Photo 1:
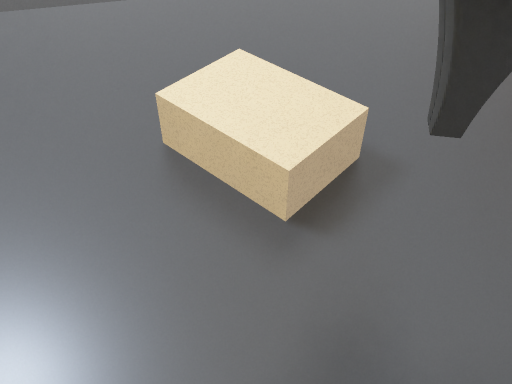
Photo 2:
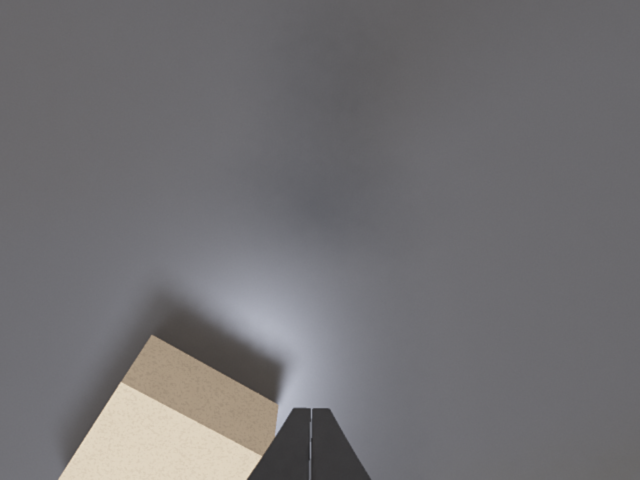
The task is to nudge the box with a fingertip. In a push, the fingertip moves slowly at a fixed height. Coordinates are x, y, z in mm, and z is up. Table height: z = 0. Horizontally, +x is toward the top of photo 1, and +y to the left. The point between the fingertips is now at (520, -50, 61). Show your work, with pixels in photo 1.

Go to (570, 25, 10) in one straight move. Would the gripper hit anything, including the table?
Path of the gripper's tip: (443, 130) to (205, 151)
Height above the table: 61 mm to 10 mm
After 70 mm, a finger hits the box at (255, 145).
Answer: Yes.
